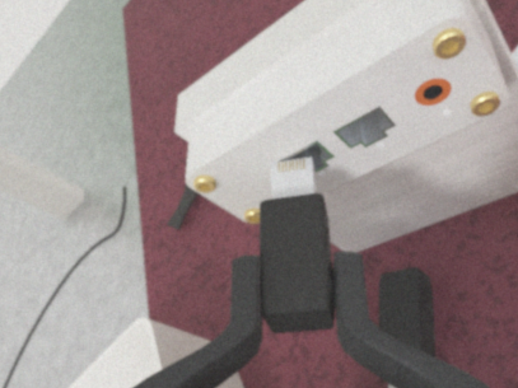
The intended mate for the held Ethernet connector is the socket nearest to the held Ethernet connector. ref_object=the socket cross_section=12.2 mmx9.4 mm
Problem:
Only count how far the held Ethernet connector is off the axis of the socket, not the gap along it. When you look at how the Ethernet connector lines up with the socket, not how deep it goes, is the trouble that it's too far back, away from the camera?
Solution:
Yes
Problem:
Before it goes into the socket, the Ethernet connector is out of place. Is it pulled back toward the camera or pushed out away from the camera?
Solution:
Pushed out
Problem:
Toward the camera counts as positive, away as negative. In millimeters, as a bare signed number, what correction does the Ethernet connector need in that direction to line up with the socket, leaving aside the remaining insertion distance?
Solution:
3
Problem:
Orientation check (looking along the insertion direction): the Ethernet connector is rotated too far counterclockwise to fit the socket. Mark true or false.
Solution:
False
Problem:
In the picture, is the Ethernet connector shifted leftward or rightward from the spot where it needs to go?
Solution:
It's shifted leftward.
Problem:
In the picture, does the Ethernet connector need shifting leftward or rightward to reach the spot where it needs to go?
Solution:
It needs shifting rightward.
